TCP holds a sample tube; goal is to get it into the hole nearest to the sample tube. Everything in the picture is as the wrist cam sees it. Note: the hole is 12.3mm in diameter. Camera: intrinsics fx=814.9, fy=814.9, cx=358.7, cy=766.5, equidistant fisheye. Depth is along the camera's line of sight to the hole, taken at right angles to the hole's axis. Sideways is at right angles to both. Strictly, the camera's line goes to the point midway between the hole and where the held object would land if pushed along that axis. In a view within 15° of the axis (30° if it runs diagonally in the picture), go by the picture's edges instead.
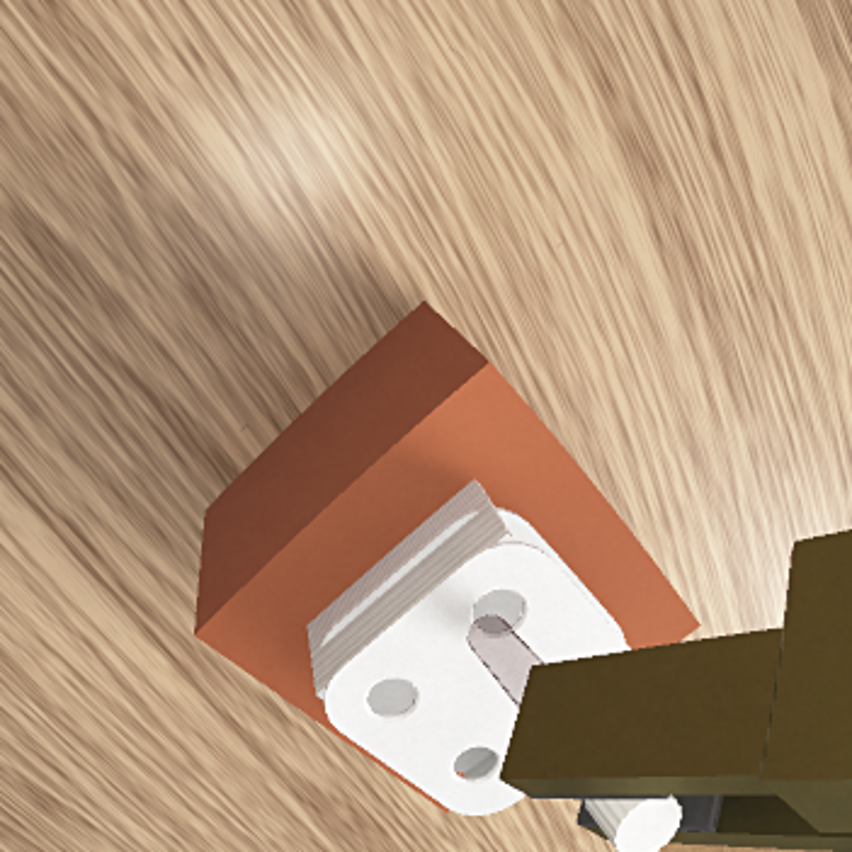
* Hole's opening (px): (499, 613)
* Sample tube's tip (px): (486, 633)
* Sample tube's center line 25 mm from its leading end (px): (530, 684)
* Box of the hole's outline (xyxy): [473, 591, 524, 635]
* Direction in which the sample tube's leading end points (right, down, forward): [-0.24, -0.55, 0.80]
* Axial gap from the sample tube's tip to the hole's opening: 2.5 mm
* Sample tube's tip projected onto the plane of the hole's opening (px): (484, 627)

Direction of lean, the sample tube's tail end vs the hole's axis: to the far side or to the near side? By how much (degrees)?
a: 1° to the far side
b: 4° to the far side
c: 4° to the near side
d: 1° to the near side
c

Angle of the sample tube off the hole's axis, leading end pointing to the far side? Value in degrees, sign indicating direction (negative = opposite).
4

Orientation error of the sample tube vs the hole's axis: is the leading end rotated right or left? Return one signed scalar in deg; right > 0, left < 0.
-10

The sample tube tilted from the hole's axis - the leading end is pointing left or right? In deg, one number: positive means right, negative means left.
-10

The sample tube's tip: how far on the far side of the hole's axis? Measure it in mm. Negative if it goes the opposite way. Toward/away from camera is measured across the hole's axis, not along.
2.0

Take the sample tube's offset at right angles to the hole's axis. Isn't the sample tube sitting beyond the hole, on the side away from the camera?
Yes
